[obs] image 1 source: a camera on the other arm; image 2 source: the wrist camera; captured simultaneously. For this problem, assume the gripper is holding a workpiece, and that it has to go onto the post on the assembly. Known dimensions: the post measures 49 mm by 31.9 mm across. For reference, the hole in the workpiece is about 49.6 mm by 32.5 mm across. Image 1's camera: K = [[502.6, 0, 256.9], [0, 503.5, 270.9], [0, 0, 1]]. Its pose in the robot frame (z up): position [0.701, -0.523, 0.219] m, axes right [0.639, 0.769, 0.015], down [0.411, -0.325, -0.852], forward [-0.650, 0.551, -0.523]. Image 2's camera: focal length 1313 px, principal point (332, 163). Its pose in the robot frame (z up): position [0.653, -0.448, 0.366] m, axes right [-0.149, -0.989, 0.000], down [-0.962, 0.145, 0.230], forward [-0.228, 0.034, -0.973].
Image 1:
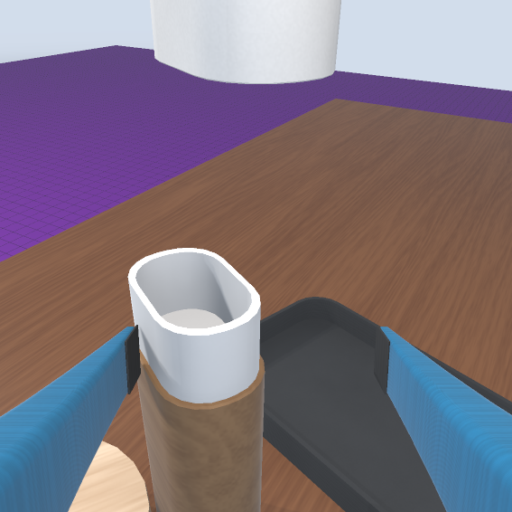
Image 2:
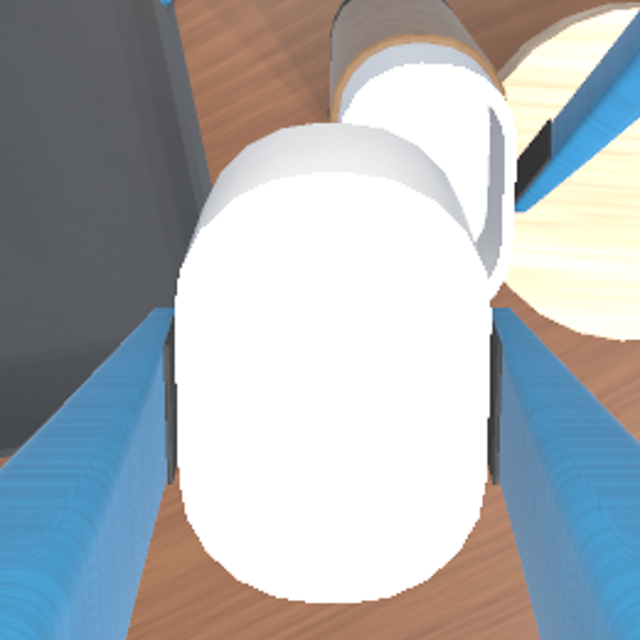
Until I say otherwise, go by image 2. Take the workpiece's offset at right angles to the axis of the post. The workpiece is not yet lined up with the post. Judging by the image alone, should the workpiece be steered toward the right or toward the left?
Toward the right
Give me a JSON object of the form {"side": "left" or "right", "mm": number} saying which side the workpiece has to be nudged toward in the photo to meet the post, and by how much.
{"side": "right", "mm": 17.1}
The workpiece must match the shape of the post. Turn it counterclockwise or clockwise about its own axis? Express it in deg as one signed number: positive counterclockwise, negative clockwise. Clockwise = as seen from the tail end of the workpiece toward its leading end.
-1
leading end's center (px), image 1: (240, 63)
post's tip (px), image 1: (192, 285)
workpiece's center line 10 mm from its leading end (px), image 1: (240, 19)
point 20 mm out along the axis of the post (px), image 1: (188, 226)
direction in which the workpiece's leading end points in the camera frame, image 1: [-0.02, 0.85, 0.52]
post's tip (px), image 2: (426, 196)
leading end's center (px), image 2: (332, 312)
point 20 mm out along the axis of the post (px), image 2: (434, 227)
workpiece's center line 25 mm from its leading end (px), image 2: (332, 385)
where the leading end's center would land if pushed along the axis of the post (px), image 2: (332, 196)
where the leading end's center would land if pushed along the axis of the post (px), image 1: (240, 271)
